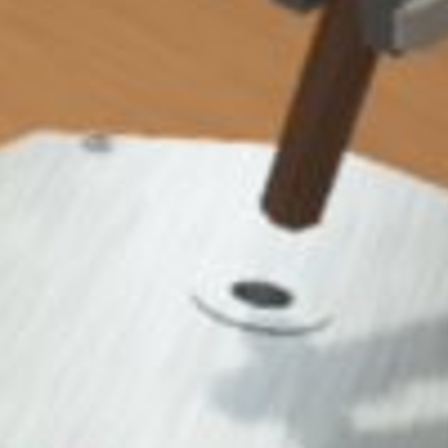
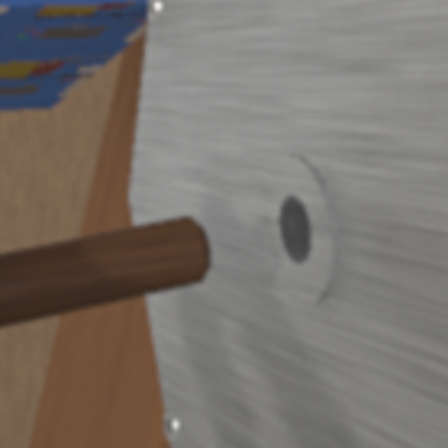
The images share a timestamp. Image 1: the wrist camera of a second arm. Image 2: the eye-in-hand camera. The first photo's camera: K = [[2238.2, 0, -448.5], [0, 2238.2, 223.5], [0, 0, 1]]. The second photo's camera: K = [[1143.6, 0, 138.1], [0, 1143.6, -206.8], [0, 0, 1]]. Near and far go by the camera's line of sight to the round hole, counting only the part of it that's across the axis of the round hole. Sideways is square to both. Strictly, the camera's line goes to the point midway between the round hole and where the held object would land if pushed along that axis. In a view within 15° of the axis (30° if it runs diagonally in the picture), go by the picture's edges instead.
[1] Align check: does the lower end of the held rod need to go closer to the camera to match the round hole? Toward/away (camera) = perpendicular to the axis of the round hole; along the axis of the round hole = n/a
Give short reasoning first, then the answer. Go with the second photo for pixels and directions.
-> The second photo: leading end at (203, 246), round hole at (295, 229)
The first photo: leading end at (287, 220), round hole at (262, 294)
Let g be the gap along the axis, d the offset away from the second photo's camera, and s the offset downward in the second photo
s ≈ 1.0 mm
In the second photo it looks 13.0 mm out along the axis: 0.88 g + 0.48 d = 13.0
In the first photo it looks 10.9 mm out along the axis: 0.89 g - 0.45 d + 0.04 s = 10.9
Solving: g = 13.4 mm, d = 2.4 mm
Final answer: Yes
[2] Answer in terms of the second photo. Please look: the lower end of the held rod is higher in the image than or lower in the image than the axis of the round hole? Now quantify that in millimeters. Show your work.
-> Leading end at (203, 246), round hole at (295, 229)
Gap along the axis ≈ 13.4 mm
Pushed straight in, it lands at (287, 237)
Its miss has a component of 7.9 px down in the image
Scale that way ≈ 7.53 px/mm
Offset = 7.9 / 7.53 = 1.0 mm
Final answer: 1.0 mm lower
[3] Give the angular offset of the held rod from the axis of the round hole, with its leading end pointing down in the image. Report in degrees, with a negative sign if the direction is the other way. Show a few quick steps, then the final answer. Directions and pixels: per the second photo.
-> Leading end at (203, 246)
20 mm back along its center line: (64, 276)
If it were straight, that would be at (66, 261)
The difference has a component of 14.9 px down in the image
At about 8.1 px/mm, that's 14.9 / 8.1 = 1.8 mm
Its tail end leans asin(1.8 / 20) = 5° that way, so its leading end points up in the image
Final answer: -5
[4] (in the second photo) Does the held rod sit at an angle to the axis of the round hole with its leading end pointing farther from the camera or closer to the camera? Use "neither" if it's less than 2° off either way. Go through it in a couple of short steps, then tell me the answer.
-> If it were straight, the held rod would be seen about 66° from end-on
It's seen about 71° from end-on
Its tail end leans 71 - 66 = 5° farther from the camera, so its leading end points closer to the camera
Final answer: Closer
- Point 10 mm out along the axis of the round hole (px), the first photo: (274, 232)
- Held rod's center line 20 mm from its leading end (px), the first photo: (328, 97)
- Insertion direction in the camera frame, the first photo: [-0.04, 0.89, 0.46]
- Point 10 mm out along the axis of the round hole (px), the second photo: (231, 235)
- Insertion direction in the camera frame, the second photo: [0.93, 0.05, 0.37]
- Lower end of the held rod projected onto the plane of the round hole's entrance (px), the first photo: (269, 303)
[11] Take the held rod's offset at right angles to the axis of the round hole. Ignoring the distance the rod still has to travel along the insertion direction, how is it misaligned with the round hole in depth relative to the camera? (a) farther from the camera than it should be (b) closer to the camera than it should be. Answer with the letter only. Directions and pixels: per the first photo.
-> b
